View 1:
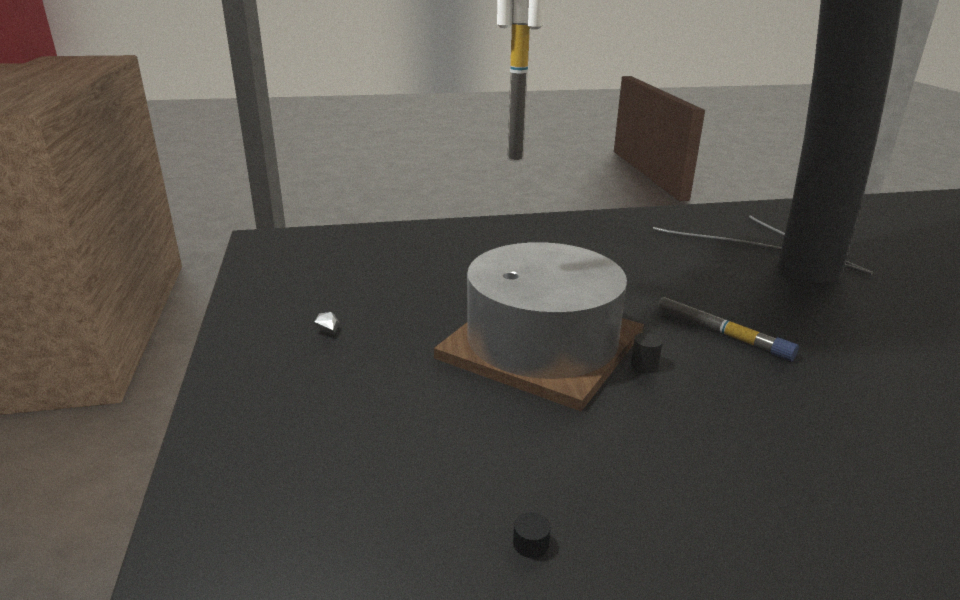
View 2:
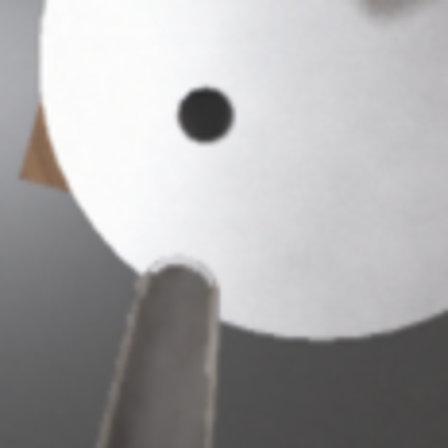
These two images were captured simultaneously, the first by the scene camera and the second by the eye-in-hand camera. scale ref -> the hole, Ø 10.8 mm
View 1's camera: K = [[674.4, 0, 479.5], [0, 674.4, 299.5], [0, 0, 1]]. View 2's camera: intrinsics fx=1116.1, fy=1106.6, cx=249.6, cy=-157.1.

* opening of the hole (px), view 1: [510, 275]
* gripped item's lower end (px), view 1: [515, 159]
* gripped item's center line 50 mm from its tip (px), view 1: [518, 75]
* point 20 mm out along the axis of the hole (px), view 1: [511, 248]
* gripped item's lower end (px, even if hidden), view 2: [178, 293]
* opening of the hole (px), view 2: [205, 115]
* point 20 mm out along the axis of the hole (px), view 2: [200, 146]
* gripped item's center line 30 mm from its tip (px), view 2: [157, 430]
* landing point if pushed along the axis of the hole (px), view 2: [204, 115]
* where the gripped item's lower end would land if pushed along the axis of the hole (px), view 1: [510, 275]
